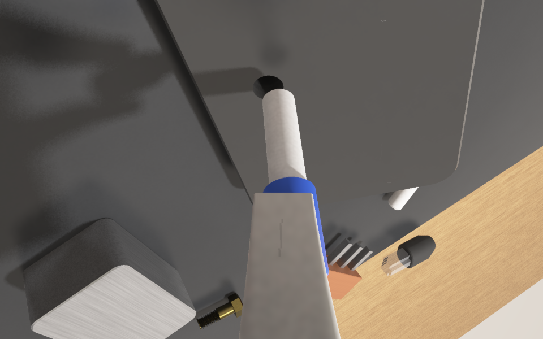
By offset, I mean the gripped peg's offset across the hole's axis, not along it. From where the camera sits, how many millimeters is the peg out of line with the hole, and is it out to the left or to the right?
2.2 mm, to the right

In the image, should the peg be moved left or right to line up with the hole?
Left

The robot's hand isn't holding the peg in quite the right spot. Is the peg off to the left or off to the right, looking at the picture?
It's off to the right.

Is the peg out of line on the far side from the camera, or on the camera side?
On the camera side, 3.3 mm.
